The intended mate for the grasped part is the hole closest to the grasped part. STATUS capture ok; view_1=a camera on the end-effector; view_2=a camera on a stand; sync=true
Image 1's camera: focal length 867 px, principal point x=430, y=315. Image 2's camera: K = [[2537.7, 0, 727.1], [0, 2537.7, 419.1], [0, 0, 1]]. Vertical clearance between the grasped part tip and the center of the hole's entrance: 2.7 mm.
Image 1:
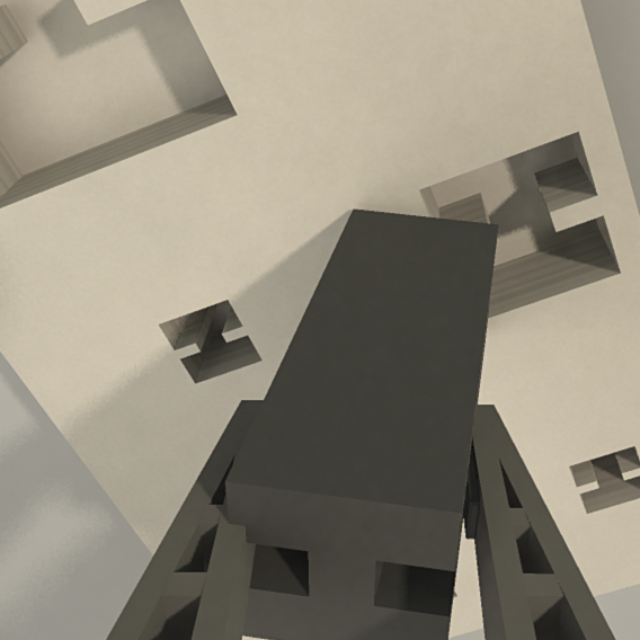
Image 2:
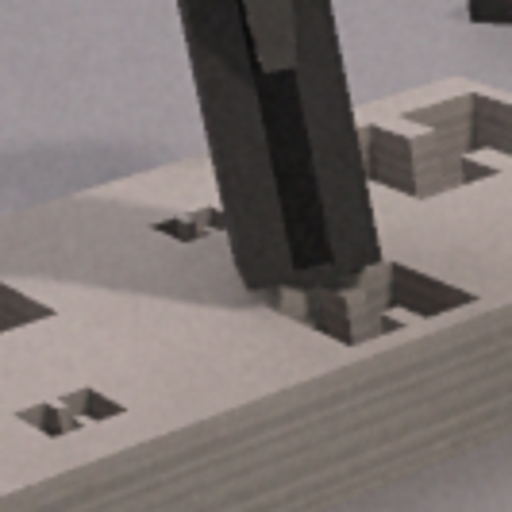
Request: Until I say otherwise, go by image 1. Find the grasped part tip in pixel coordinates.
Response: x=421, y=280
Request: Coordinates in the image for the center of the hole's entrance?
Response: x=523, y=232
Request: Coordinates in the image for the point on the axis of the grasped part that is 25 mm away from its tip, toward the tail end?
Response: x=400, y=357
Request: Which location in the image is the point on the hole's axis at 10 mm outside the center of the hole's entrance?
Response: x=530, y=257
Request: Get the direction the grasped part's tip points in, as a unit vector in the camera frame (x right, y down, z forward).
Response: [0.12, -0.53, 0.84]
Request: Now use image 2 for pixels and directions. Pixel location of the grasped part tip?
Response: x=307, y=264
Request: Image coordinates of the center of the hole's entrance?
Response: x=372, y=302
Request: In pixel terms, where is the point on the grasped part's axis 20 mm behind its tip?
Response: x=286, y=162
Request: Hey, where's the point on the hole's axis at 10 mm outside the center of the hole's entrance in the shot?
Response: x=365, y=252
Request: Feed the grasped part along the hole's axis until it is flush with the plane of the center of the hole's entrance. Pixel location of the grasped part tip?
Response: x=309, y=277
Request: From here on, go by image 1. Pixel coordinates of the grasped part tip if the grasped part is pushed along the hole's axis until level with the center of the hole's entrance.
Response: x=421, y=273
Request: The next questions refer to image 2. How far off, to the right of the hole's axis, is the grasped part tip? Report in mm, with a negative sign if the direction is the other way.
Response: -11.1
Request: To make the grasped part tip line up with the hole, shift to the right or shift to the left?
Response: Right
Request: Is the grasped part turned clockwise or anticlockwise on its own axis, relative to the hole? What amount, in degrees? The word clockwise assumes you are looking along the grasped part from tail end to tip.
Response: 24° clockwise
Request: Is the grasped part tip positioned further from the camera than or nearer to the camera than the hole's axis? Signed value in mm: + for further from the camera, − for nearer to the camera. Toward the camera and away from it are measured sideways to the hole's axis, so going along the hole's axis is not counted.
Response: 16.9
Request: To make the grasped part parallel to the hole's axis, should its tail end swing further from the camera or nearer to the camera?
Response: Nearer
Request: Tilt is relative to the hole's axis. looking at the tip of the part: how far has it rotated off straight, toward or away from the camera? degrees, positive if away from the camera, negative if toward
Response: -9°
